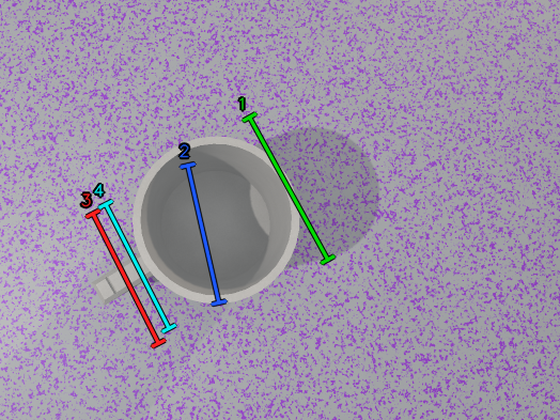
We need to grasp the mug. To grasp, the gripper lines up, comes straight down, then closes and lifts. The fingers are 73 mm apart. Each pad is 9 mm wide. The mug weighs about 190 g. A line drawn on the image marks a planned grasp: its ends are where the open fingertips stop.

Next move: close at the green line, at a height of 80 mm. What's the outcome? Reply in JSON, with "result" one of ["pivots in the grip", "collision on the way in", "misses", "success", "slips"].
{"result": "slips"}
